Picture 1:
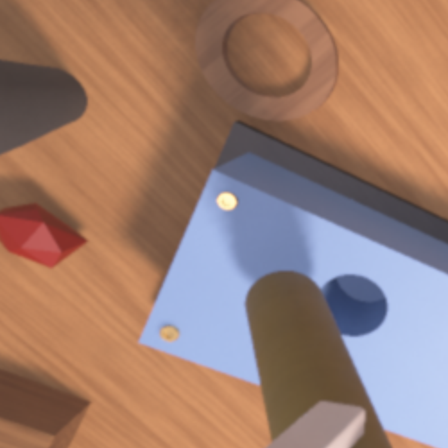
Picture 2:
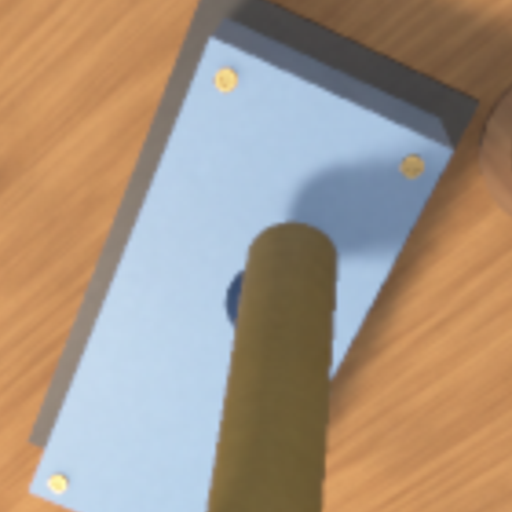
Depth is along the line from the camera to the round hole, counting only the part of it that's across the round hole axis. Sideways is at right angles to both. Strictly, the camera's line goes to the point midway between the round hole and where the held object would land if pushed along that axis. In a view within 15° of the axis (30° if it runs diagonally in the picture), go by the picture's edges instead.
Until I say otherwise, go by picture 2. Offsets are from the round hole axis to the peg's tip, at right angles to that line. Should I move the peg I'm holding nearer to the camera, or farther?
I should move it farther.
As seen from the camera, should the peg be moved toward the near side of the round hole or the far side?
far
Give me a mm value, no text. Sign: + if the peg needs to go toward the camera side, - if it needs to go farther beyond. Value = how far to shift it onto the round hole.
-13.3
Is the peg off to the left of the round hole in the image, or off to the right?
It's off to the right.
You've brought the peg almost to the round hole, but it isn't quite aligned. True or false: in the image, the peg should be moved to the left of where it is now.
True
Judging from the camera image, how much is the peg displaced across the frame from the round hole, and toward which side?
3.5 mm toward the right
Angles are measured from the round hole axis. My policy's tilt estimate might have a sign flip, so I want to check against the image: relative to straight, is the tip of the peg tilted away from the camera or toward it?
The tip is tilted toward the camera.
